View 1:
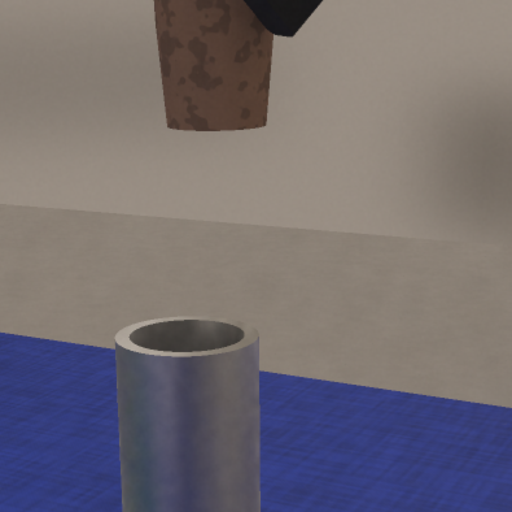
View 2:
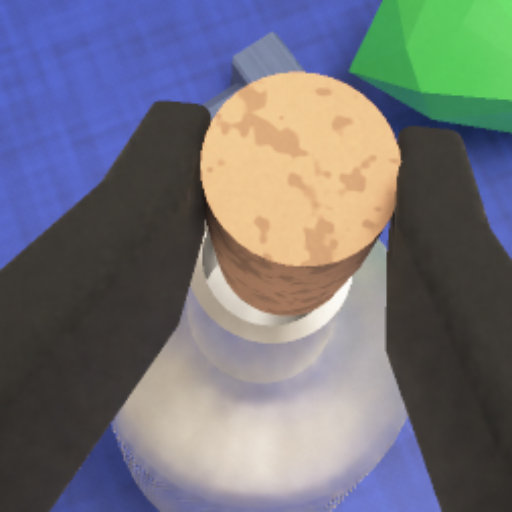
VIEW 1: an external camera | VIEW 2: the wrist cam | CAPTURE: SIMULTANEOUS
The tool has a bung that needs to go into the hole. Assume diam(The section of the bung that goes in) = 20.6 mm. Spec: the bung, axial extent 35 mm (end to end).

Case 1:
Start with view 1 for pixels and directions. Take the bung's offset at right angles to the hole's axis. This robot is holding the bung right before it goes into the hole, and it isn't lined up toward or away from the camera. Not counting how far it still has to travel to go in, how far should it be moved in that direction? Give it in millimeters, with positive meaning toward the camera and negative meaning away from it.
+5.1 mm
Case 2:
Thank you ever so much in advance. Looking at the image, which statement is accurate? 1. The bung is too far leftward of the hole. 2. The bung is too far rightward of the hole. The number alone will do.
2
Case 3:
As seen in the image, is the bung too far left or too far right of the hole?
Too far right
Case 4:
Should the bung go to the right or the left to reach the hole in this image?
The left
